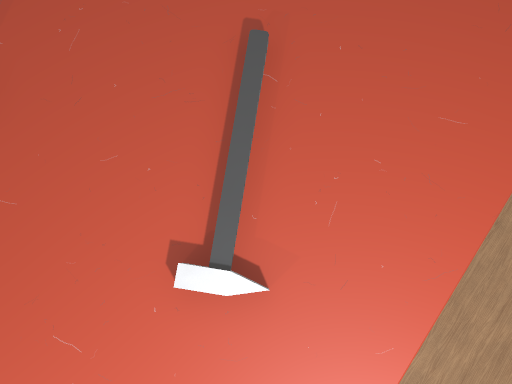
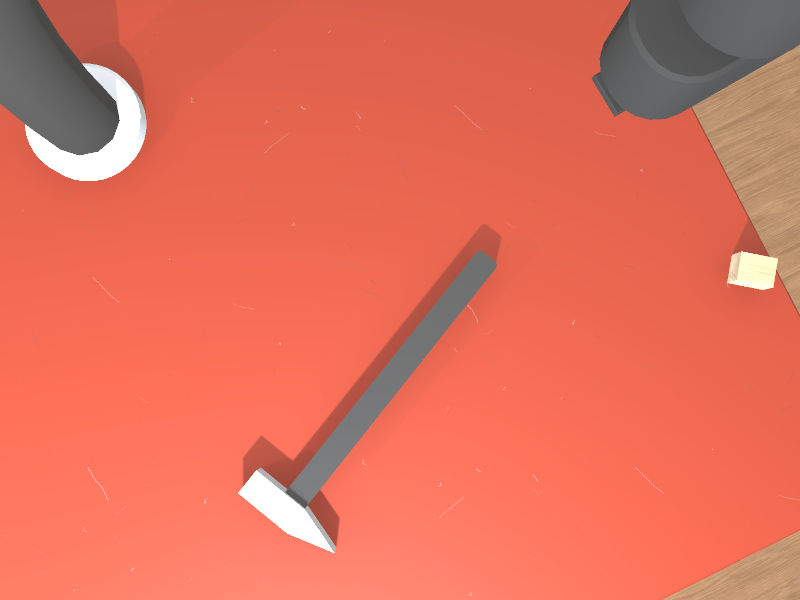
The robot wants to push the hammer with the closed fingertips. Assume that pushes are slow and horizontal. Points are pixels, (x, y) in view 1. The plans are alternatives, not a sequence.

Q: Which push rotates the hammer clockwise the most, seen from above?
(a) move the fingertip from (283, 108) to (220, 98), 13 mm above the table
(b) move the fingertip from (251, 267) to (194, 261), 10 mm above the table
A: (b)
